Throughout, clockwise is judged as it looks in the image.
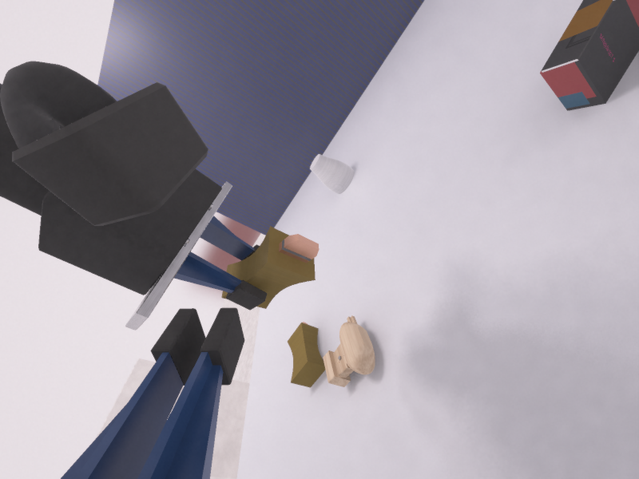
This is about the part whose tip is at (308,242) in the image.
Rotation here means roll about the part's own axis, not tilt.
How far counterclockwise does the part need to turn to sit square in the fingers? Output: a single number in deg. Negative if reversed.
-12.4
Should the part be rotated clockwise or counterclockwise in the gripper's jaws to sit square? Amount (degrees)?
clockwise, 12.4°
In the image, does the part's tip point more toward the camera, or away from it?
toward
